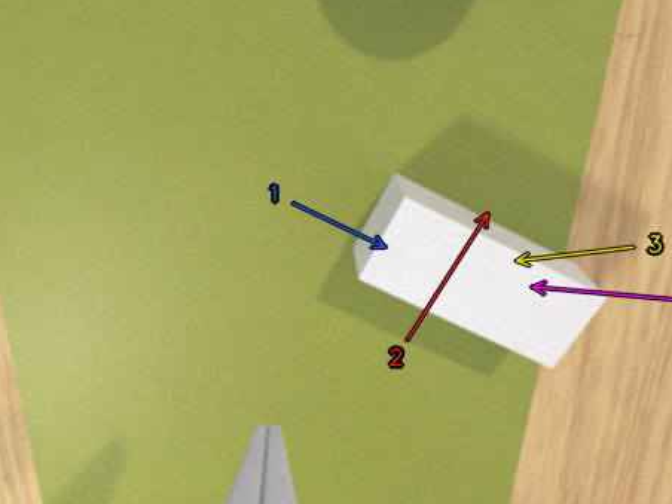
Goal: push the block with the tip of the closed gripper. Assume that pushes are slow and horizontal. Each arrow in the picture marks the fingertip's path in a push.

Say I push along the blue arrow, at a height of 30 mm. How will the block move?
It slides along with almost no turn.
